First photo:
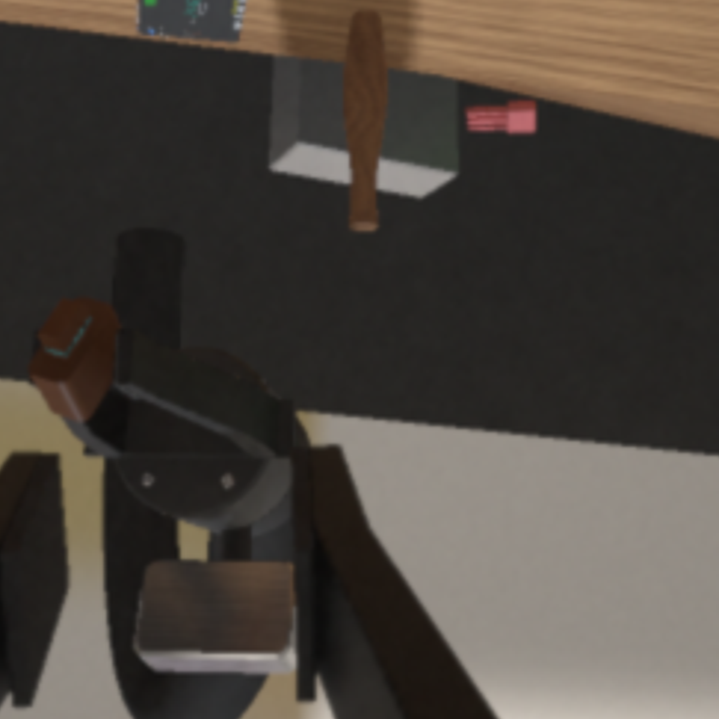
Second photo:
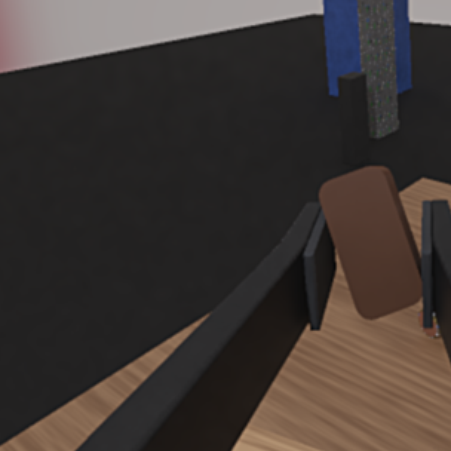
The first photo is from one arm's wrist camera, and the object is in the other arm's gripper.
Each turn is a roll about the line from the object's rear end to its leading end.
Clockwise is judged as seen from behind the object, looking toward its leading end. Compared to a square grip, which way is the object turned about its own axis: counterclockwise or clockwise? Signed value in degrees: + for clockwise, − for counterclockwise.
-18.6
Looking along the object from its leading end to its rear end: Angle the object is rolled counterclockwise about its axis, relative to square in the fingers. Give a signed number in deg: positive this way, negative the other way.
-18.6
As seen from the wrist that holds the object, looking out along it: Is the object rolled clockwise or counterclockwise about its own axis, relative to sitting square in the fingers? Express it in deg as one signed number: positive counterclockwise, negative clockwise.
+18.6
